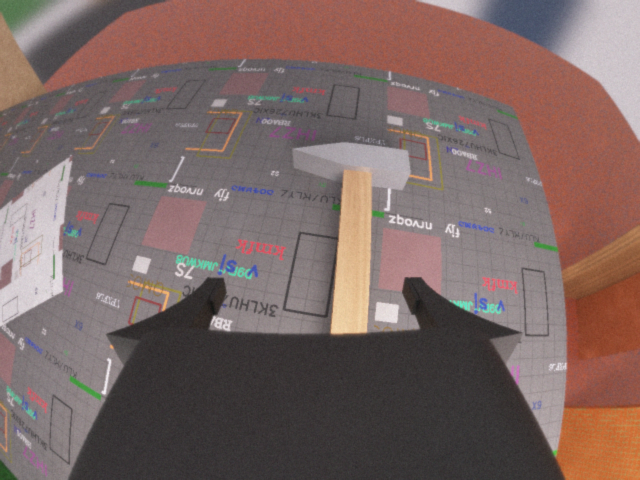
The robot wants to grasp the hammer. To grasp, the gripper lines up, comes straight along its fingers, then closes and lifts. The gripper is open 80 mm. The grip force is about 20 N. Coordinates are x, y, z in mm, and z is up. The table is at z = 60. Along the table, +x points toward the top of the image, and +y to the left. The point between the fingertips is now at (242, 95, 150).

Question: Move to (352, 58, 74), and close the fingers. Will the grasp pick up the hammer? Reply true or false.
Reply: true
